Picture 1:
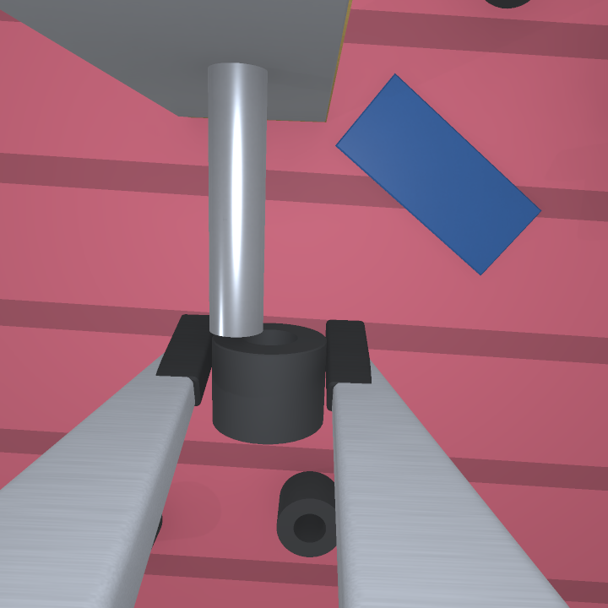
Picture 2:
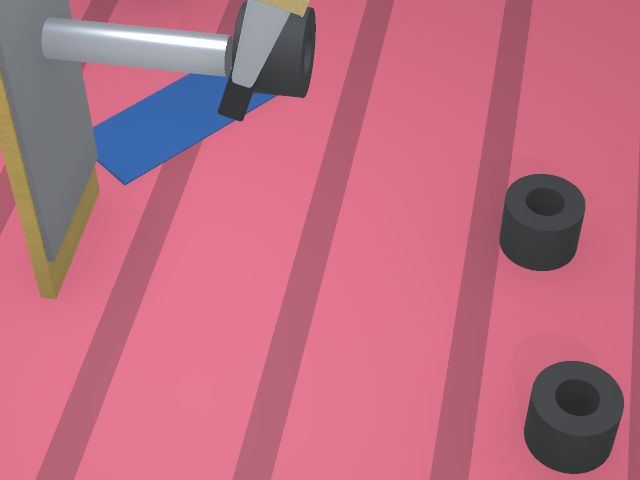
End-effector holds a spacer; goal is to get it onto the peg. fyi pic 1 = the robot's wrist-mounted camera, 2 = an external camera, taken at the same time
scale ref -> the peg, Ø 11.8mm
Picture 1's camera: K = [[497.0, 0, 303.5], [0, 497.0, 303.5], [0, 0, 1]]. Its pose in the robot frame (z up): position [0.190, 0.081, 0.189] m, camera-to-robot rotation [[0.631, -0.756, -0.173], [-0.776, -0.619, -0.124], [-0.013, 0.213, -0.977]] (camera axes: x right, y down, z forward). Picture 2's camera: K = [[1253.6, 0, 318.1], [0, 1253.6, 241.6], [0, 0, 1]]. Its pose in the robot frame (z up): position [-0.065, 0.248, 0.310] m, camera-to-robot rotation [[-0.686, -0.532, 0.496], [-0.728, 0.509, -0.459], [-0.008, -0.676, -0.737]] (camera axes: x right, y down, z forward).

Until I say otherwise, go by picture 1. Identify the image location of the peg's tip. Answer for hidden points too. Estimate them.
(236, 329)
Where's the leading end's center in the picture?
(269, 337)
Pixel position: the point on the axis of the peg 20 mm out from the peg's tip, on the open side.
(235, 413)
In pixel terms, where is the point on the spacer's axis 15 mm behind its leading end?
(268, 399)
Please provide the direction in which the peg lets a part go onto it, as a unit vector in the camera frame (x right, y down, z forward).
[0.03, -0.98, -0.21]
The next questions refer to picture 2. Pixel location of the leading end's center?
(241, 46)
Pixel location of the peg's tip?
(229, 56)
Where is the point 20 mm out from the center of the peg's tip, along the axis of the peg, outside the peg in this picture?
(298, 63)
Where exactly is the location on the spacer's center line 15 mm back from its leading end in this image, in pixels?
(292, 51)
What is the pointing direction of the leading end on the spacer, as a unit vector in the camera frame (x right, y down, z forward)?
[-0.99, -0.12, 0.12]
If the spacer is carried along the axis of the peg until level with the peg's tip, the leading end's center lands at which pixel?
(234, 45)
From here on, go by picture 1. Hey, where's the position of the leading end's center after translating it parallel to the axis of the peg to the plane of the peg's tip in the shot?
(270, 328)
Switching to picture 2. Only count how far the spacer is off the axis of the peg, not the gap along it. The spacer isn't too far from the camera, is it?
Yes, it is.
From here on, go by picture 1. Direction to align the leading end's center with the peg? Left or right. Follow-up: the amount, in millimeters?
left, 7.5 mm
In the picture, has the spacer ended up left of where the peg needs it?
No
